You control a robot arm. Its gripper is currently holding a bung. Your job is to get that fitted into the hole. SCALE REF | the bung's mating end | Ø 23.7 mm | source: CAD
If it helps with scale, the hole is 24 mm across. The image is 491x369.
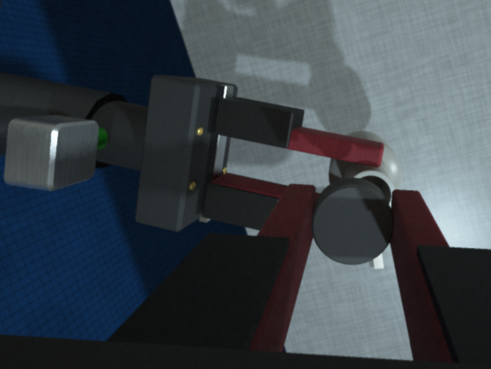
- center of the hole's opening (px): [370, 195]
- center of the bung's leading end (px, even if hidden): [350, 198]
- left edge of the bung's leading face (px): [331, 201]
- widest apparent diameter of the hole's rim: 41 px
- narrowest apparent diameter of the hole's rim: 40 px
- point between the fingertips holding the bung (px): [352, 212]
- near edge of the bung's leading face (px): [347, 179]
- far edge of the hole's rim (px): [373, 215]
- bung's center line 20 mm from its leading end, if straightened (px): [351, 213]
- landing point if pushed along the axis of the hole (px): [349, 181]
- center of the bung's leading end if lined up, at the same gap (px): [375, 214]
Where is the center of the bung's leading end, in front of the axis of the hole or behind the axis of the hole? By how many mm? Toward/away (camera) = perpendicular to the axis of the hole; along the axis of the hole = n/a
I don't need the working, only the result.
10.4 mm in front
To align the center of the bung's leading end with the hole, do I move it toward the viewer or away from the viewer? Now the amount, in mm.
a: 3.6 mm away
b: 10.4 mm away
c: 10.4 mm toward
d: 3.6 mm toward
b
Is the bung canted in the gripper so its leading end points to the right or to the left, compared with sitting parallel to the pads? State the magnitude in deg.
2° left
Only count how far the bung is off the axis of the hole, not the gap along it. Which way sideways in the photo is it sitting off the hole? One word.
left
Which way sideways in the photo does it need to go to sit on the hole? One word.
right
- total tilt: 1°
